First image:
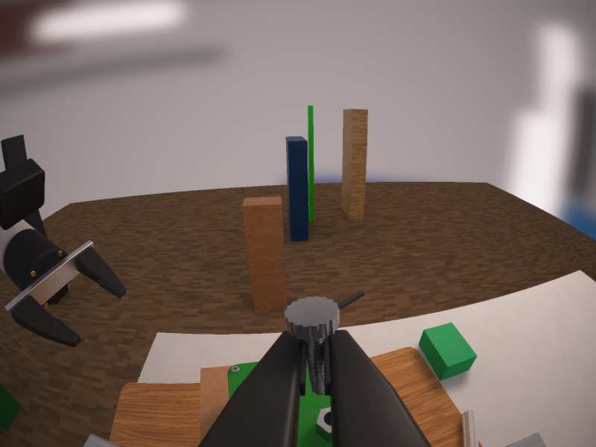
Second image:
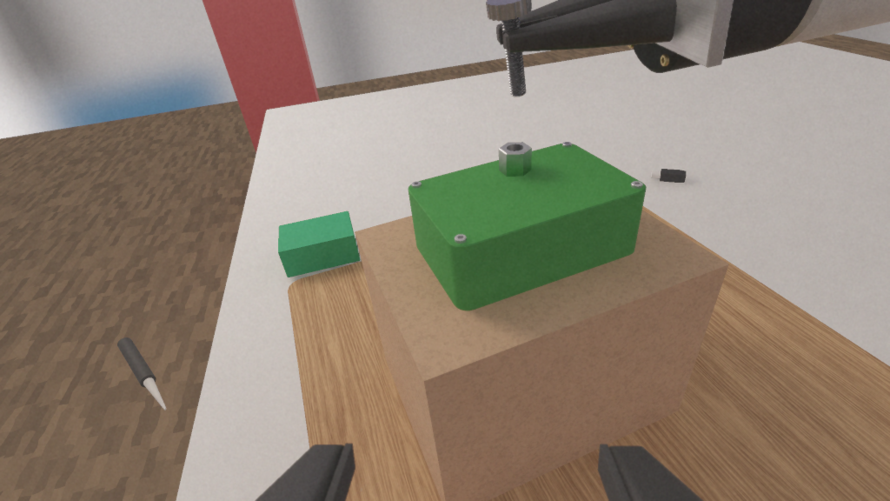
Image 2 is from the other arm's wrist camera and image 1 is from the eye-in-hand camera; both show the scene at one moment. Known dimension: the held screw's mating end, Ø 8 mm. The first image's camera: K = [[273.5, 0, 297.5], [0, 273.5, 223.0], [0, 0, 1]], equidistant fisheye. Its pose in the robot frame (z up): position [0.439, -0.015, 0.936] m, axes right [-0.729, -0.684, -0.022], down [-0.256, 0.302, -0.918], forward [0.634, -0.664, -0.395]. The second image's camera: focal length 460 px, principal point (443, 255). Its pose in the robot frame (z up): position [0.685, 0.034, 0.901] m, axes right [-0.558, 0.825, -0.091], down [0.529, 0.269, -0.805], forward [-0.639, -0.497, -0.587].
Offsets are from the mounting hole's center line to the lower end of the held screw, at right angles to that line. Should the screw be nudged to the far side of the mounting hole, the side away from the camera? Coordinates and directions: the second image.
Yes
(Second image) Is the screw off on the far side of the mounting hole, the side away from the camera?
No
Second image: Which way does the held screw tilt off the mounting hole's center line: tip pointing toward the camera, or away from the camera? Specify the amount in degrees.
away, 7 deg
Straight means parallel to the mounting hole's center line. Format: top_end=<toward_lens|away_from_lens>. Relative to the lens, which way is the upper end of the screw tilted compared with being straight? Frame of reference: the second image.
top_end=toward_lens
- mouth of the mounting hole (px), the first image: (332, 418)
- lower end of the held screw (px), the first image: (319, 388)
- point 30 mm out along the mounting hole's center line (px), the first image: (337, 390)
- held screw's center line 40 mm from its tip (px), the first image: (312, 317)
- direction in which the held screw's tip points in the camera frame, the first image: [0.11, 0.96, 0.26]
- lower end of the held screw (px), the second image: (518, 93)
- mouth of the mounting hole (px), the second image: (515, 147)
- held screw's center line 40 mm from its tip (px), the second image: (508, 5)
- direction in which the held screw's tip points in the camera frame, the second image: [0.21, 0.72, 0.66]
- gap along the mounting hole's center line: 31 mm
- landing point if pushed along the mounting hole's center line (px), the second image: (518, 153)
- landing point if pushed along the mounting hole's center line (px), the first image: (317, 418)
